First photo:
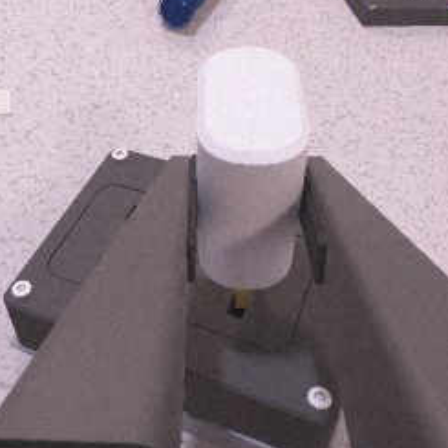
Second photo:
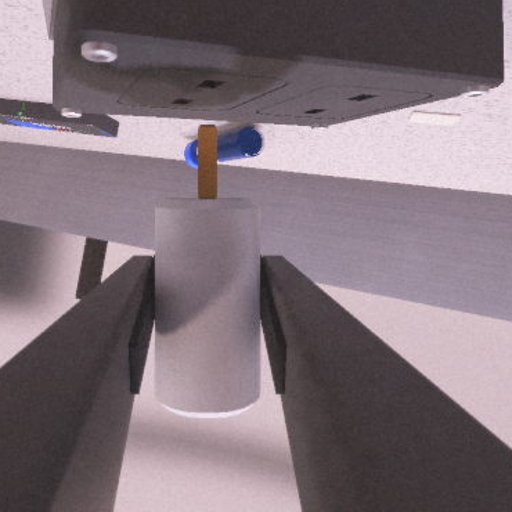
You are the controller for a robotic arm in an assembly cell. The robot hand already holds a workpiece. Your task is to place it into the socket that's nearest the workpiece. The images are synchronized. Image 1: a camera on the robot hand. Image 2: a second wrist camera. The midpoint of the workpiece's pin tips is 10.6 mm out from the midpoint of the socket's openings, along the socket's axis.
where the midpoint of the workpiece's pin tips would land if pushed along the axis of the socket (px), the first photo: [239, 289]
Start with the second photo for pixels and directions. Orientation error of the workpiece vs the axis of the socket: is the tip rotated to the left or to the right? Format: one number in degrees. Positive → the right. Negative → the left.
0
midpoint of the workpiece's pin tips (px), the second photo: [207, 132]
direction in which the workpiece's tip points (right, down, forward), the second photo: [0.00, -1.00, 0.03]
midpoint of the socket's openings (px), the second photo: [195, 93]
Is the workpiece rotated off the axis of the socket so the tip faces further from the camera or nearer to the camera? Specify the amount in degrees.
0 degrees
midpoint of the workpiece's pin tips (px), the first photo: [240, 266]
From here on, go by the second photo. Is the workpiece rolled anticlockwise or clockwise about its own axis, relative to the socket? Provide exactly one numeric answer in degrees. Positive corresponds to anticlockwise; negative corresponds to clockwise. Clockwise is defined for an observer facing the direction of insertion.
21
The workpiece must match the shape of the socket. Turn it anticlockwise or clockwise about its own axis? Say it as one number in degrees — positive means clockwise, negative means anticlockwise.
21
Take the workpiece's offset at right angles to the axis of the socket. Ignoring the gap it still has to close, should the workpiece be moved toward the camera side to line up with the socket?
No
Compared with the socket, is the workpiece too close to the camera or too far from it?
Too close
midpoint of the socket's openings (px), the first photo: [249, 277]
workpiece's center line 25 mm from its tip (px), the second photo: [207, 235]
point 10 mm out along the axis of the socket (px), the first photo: [251, 256]
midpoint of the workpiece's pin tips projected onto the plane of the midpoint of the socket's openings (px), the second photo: [207, 90]
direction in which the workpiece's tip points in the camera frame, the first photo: [0.04, 0.74, 0.67]
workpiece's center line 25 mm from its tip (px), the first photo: [244, 205]
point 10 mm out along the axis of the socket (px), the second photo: [194, 132]
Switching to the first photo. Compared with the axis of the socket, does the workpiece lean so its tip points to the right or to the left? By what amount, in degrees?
0 degrees
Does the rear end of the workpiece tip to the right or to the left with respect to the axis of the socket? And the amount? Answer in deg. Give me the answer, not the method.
0 degrees
